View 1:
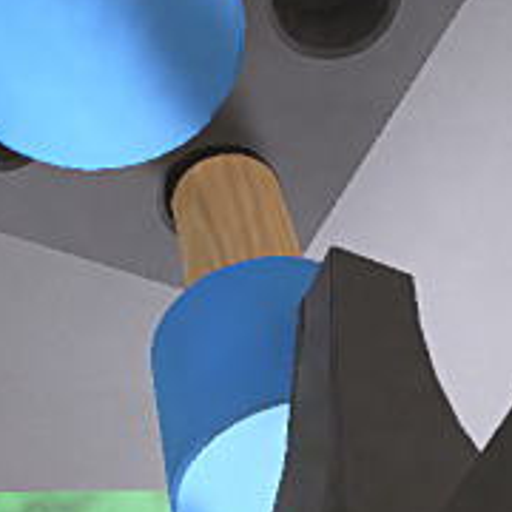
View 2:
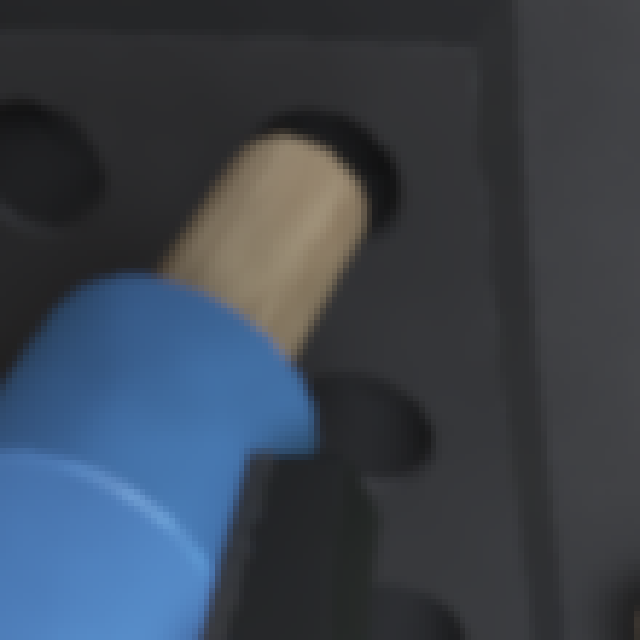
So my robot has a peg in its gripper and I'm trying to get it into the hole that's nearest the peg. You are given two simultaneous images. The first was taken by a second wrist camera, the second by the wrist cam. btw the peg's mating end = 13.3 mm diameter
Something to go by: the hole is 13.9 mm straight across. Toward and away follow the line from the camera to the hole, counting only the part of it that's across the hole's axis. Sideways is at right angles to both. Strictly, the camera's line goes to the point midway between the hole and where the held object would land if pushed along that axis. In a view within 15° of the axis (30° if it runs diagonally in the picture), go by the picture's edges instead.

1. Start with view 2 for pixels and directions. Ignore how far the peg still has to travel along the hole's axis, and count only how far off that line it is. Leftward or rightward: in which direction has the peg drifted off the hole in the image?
Leftward

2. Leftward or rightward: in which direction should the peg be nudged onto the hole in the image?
Rightward

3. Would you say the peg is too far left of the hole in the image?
Yes

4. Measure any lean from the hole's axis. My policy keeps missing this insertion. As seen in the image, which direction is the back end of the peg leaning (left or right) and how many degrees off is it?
Left, 2.0 degrees
